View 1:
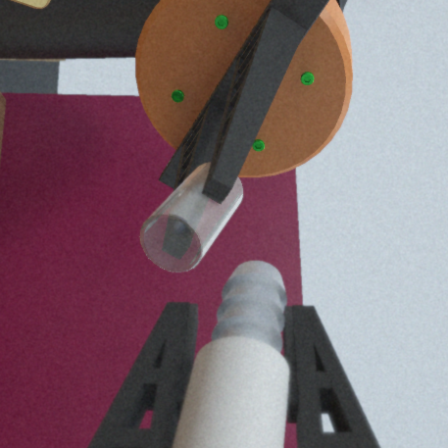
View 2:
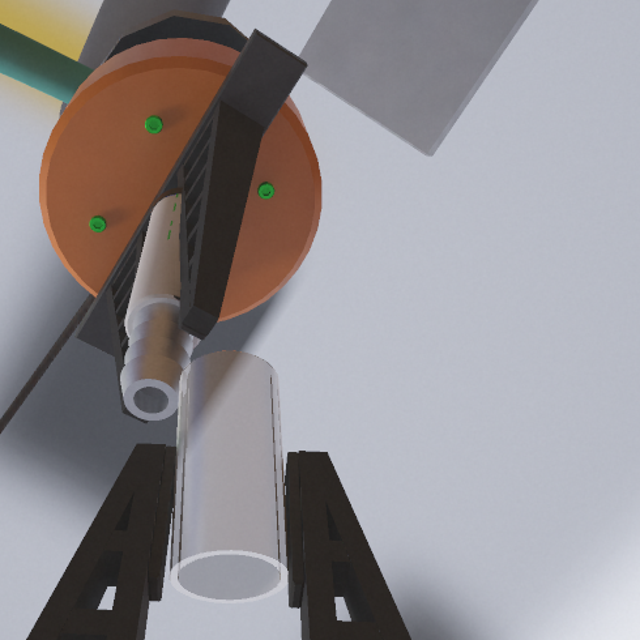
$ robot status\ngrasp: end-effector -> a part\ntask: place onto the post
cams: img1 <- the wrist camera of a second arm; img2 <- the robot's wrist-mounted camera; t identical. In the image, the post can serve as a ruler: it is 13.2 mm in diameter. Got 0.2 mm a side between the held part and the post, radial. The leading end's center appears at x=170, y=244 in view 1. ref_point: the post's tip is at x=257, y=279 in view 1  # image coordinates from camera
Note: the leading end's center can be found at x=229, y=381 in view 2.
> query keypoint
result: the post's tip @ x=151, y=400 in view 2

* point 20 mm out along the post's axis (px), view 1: x=267, y=223
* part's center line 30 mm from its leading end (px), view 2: x=229, y=556
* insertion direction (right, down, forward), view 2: [0.03, -0.59, 0.81]
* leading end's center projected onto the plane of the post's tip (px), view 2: x=232, y=330
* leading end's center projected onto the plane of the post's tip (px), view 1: x=155, y=284

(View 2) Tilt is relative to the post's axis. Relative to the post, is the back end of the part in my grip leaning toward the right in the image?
Yes

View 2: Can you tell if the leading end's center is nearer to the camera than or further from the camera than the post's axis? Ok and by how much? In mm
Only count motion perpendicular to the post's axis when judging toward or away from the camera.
nearer, 18.2 mm

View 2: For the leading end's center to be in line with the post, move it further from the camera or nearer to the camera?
further

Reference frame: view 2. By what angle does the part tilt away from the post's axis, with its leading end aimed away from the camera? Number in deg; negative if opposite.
-12

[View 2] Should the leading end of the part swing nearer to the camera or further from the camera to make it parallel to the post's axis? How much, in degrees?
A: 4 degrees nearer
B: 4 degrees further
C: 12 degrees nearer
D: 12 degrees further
D

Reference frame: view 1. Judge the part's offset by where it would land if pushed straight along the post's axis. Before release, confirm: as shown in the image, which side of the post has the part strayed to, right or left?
Left

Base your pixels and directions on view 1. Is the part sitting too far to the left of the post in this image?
Yes

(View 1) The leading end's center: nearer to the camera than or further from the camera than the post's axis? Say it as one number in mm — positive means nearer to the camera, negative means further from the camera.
-8.9

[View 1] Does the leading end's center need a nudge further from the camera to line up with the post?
no

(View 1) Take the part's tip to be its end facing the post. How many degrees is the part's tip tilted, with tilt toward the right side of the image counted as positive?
-11°

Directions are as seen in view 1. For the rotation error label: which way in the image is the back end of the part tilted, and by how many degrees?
Right, 11°
